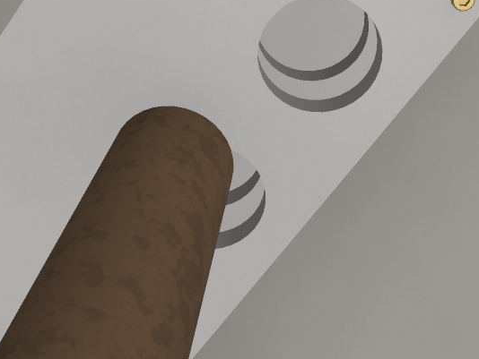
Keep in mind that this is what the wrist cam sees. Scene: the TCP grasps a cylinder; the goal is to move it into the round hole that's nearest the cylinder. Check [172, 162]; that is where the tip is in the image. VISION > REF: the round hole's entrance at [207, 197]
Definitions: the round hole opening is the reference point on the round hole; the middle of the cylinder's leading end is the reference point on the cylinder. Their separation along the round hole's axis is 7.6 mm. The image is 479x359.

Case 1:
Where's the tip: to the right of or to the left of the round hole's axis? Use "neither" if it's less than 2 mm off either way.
left

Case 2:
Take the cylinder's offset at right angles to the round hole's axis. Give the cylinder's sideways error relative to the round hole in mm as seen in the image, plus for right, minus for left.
-9 mm

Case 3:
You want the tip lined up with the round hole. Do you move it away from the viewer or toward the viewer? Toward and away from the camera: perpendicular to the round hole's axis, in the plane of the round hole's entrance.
away

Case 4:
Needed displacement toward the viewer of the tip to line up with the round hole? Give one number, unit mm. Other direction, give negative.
-12

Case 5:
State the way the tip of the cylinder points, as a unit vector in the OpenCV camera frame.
[0.14, -0.31, 0.94]

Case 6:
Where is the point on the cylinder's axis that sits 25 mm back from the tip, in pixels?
[147, 226]

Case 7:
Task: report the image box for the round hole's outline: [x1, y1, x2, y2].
[148, 144, 265, 249]

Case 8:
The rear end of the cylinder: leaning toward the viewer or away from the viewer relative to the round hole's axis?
away

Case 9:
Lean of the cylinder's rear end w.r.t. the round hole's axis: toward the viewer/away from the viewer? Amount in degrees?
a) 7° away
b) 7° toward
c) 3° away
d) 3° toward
c

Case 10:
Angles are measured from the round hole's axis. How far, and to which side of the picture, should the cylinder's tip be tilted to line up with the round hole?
6° to the left

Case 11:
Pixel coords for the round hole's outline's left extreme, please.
[148, 190]

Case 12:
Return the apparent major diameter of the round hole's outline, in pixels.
117

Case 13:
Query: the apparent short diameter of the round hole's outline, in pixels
104
